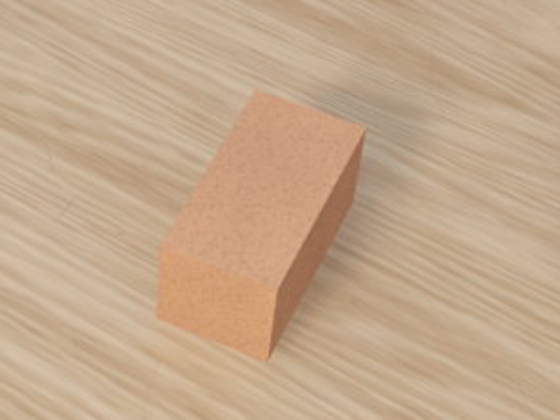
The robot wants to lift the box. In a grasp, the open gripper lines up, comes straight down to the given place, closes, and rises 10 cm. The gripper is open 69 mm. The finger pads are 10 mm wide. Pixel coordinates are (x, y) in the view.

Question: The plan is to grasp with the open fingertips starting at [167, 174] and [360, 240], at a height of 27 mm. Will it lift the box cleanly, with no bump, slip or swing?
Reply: Yes.
